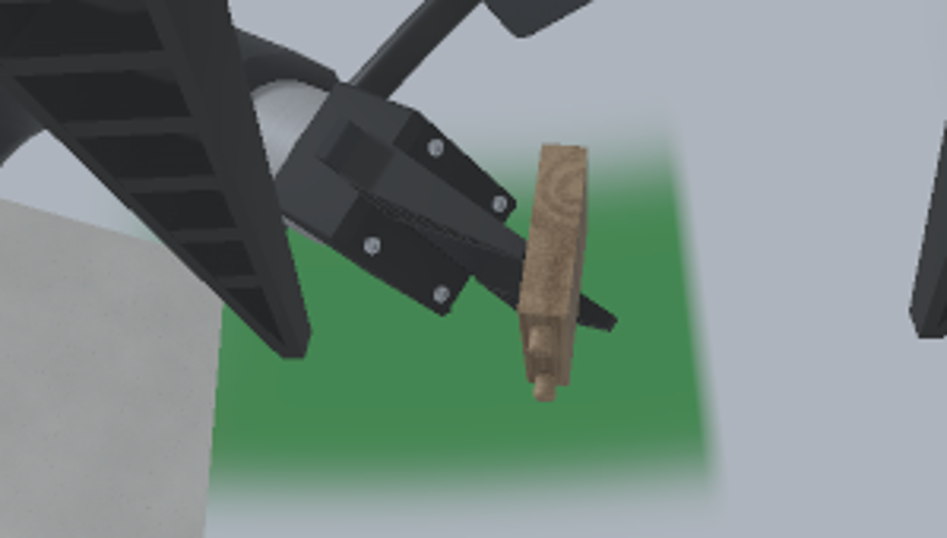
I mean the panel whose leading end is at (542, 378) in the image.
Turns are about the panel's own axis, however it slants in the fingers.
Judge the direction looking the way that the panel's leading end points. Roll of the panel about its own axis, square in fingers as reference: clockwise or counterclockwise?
Counterclockwise
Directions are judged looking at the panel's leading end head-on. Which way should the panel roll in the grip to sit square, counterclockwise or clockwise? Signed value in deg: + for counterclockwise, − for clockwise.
30
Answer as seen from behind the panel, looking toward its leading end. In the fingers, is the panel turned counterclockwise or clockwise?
Counterclockwise
